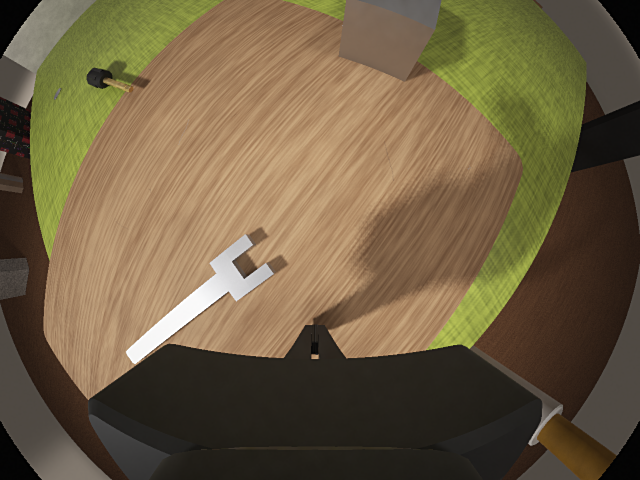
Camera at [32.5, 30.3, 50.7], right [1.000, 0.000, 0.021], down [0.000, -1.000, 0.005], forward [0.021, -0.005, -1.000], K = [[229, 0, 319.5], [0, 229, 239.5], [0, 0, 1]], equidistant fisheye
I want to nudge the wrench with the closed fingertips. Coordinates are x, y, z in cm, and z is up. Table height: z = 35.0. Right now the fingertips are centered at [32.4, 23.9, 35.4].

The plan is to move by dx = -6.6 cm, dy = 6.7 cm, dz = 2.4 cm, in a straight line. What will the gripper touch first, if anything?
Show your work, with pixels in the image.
Path of the gripper's tip: [314, 330] to [206, 234]
Height above the table: 0.4 cm to 2.8 cm
Nothing is in the way.
Answer: Nothing

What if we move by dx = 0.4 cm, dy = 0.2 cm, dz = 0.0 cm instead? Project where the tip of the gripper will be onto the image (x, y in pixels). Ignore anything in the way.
[320, 326]

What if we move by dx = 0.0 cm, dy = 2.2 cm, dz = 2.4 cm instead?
[314, 311]

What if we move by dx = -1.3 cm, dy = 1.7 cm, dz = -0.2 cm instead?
[296, 307]
